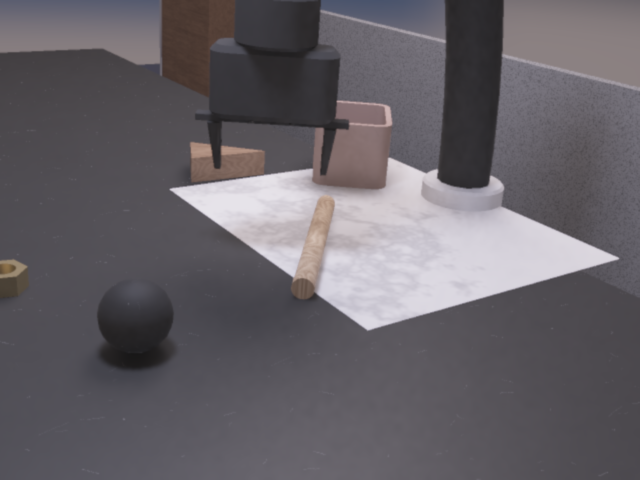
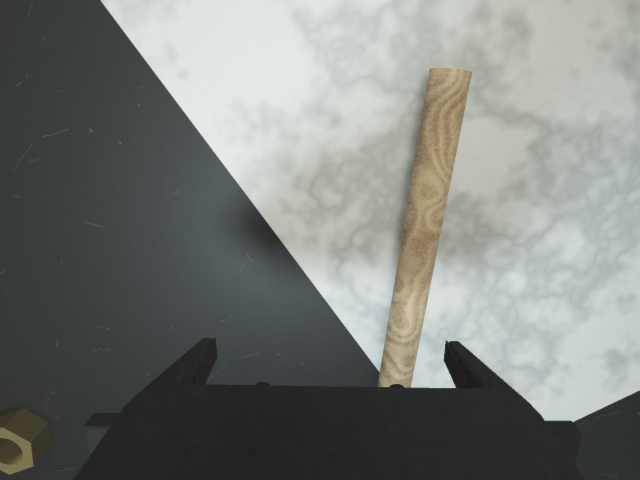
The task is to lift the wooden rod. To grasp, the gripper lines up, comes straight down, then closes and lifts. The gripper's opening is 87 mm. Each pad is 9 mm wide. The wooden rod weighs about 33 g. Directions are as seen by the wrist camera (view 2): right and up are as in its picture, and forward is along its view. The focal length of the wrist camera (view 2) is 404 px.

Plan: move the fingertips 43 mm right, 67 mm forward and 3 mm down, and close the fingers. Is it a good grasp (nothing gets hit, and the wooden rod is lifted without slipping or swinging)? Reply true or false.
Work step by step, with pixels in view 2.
Open fingertips: (325, 320) and (485, 322)
Their height above the table: 9 mm
Way in: clear.
The fingers overlap it by 9 mm from their tips.
Width at the pads: 19 mm
Once gripped, the pads press on it about 5° from head-on.
Weight: about 33 g
Center of mass: (413, 277), 26 mm horizontally from the middle of where it's gripped
The pads can hold that.
Answer: true

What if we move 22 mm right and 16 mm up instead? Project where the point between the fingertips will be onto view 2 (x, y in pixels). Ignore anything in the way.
(387, 306)

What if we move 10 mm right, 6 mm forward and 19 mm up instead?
(353, 297)

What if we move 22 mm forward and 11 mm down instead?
(328, 360)

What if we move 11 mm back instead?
(330, 357)

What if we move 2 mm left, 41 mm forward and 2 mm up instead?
(323, 321)

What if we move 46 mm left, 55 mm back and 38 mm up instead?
(145, 255)

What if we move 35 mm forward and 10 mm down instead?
(327, 349)

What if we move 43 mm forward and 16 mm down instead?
(327, 356)
